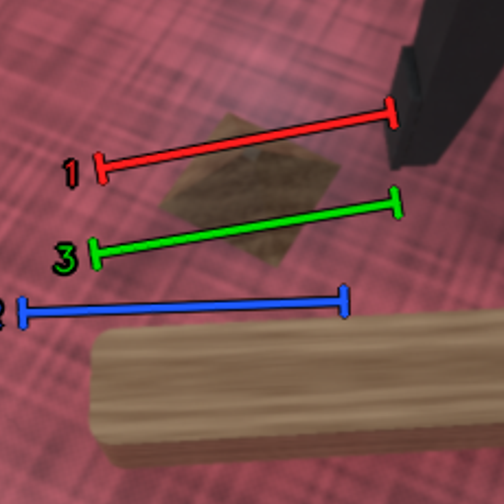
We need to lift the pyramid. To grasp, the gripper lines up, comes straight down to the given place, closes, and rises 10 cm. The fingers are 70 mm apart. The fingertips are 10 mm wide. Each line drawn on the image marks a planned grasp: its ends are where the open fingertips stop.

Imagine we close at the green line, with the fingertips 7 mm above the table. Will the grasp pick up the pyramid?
No
